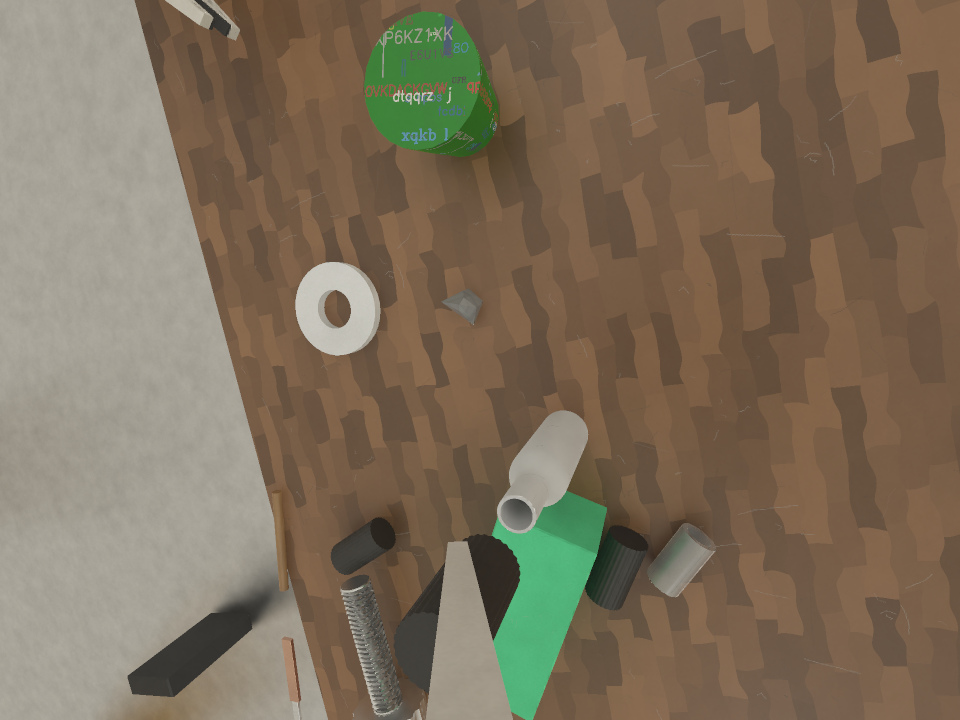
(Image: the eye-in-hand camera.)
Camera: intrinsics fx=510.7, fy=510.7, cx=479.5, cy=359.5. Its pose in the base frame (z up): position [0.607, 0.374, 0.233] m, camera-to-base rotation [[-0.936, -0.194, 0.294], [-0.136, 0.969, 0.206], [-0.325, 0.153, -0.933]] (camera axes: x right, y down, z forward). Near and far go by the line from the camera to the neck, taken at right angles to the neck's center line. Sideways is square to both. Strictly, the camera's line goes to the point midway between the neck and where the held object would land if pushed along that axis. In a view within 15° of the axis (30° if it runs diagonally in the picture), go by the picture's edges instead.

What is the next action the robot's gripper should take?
It's lined up and straight, so slide it straight on.
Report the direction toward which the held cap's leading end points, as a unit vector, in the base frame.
[0.00, 0.00, -1.00]
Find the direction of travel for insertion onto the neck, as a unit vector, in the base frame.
[0.00, 0.00, -1.00]
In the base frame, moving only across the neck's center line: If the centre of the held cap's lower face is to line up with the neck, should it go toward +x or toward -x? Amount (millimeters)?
+x, 0.2 mm
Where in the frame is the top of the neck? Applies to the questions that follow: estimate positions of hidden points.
(516, 514)
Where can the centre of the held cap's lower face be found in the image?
(486, 567)
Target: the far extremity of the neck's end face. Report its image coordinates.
(507, 530)
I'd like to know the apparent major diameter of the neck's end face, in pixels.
42 px
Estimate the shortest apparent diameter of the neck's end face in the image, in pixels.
36 px
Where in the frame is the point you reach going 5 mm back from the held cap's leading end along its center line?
(479, 578)
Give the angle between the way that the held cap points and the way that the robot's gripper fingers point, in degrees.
22.4°
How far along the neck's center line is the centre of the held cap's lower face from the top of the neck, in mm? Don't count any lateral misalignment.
29.7 mm
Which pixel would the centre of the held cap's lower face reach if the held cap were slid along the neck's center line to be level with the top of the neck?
(517, 514)
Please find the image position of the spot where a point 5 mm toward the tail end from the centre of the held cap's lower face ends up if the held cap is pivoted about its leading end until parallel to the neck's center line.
(479, 578)
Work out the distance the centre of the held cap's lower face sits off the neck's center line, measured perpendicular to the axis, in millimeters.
0.2 mm
